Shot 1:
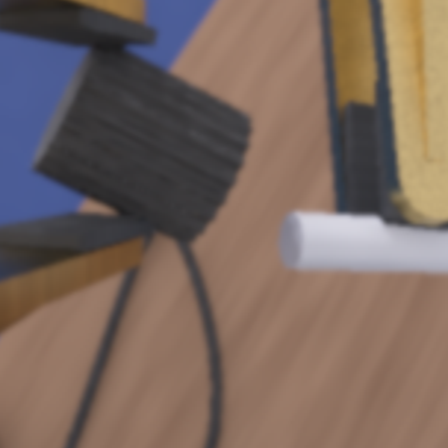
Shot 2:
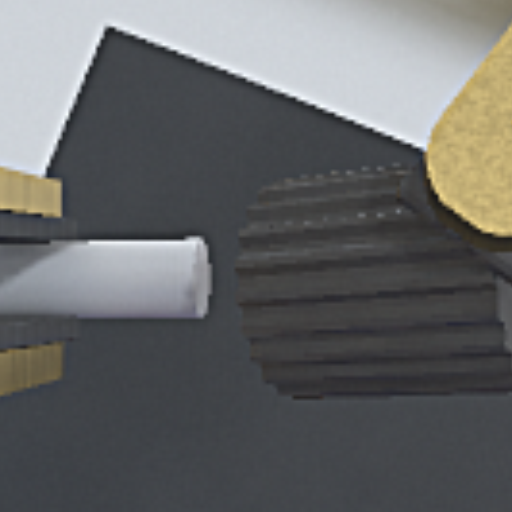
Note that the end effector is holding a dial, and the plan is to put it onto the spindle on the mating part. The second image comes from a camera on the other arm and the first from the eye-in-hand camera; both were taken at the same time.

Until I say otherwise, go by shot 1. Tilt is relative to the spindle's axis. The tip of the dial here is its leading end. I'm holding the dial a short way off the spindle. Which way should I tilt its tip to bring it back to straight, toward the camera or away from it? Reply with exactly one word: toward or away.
away
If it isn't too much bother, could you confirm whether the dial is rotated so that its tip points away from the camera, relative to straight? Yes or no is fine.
No
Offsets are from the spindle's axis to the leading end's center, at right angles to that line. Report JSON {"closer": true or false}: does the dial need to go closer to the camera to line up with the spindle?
{"closer": true}
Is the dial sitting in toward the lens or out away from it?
out
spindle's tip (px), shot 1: [290, 240]
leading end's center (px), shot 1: [214, 178]
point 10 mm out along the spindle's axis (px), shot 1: [219, 236]
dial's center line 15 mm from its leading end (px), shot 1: [113, 127]
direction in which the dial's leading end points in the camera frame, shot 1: [0.84, 0.45, 0.31]
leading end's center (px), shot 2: [292, 289]
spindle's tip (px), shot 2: [201, 278]
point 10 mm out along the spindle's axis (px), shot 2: [305, 276]
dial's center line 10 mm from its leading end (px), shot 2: [396, 281]
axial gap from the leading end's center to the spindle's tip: 9.9 mm
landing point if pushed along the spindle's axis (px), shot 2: [182, 290]
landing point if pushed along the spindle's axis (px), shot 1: [283, 184]
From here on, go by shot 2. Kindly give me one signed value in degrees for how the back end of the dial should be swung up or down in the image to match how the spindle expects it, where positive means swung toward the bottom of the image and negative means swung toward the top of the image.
+3°
